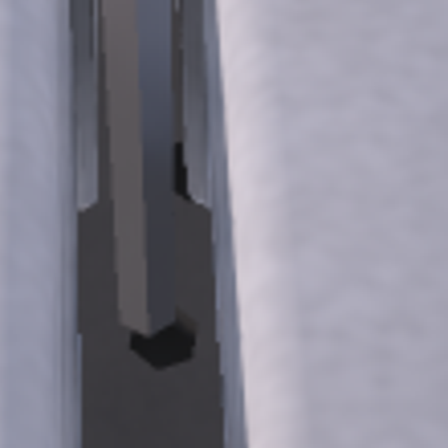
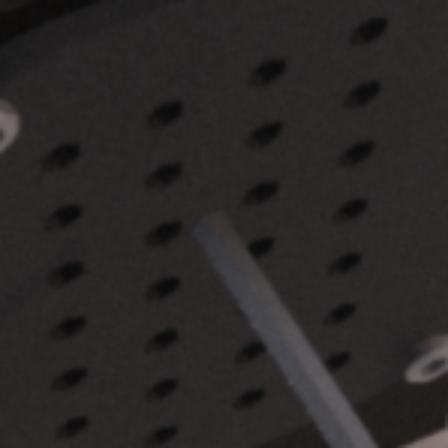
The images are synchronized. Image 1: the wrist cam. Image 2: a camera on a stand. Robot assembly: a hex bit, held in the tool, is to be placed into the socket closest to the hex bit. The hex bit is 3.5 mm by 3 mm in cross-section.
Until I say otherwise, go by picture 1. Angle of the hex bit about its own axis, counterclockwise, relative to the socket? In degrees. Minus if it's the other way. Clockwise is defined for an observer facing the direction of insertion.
12

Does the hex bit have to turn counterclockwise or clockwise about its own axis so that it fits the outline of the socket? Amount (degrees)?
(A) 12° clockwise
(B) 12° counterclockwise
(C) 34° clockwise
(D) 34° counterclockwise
A

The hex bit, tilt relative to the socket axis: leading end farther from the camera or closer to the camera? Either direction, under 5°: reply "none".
none

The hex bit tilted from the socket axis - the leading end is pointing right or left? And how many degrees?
Right, 4°

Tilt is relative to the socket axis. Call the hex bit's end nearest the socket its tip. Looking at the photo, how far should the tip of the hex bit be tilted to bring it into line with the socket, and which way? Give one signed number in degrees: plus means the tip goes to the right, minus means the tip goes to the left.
-4°

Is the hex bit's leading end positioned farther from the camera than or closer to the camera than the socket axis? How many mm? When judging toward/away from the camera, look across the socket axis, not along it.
Closer, 1 mm

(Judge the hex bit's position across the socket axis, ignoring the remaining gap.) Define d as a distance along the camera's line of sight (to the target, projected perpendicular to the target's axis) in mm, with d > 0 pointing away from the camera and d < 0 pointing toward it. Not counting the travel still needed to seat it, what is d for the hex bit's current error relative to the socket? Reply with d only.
-1
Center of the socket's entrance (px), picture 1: (163, 335)
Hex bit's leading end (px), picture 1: (147, 307)
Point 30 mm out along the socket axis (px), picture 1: (198, 118)
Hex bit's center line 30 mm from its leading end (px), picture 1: (138, 69)
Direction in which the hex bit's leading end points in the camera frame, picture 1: [0.01, 0.54, 0.84]
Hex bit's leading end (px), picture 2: (206, 222)
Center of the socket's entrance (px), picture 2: (163, 176)
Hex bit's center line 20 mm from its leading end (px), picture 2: (326, 404)
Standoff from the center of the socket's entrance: 6 mm
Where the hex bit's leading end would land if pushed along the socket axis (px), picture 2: (175, 166)
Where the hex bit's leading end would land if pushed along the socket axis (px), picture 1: (141, 347)

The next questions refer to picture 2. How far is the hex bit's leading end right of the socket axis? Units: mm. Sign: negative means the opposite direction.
1

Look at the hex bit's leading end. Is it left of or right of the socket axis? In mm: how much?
Right, 1 mm
